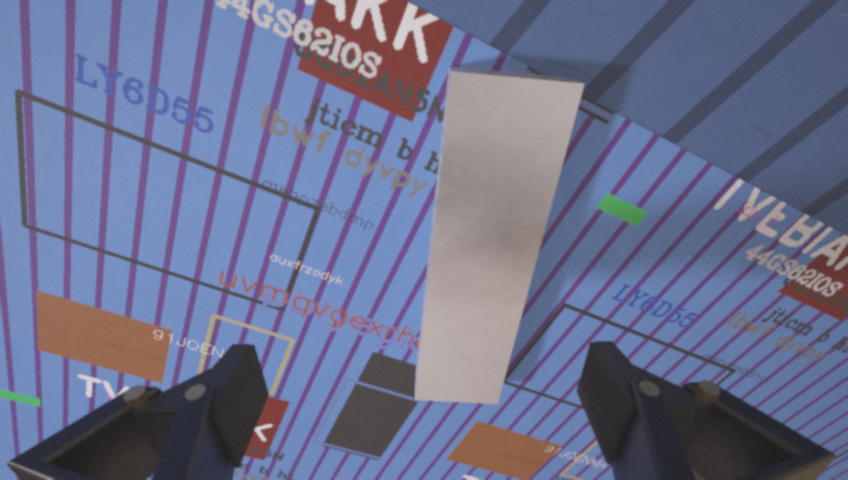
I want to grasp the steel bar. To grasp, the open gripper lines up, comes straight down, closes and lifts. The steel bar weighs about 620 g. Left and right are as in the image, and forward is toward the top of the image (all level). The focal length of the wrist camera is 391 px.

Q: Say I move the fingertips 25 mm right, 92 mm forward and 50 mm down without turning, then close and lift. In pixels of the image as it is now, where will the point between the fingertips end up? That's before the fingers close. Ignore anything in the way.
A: (502, 26)

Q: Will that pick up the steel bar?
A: No.

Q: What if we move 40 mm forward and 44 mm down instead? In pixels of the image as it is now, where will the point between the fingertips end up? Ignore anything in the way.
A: (422, 192)

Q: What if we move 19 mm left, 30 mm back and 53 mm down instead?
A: (381, 325)

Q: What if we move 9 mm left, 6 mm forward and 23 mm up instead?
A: (386, 423)

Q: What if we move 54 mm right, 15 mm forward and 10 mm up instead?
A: (623, 356)

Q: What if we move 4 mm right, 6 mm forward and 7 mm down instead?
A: (435, 337)

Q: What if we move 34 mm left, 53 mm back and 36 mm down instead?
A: (348, 389)
